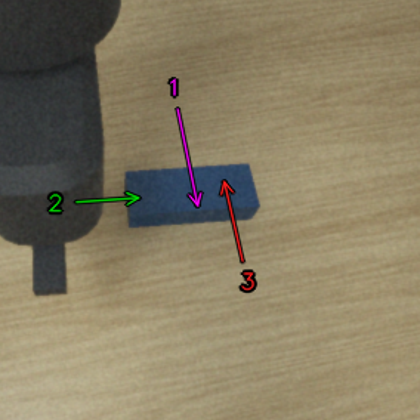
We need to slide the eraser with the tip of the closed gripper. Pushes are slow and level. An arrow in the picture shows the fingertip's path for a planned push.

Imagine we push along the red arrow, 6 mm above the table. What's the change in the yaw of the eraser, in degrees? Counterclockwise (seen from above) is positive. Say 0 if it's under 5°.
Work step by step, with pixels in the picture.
The push goes from (242, 261) to (224, 181).
In the picture, it goes mostly up.
The center of mass is at (188, 195).
The push's line passes right of the center of mass.
Pushing up, right of the center of mass, turns it counterclockwise.
Answer: 46
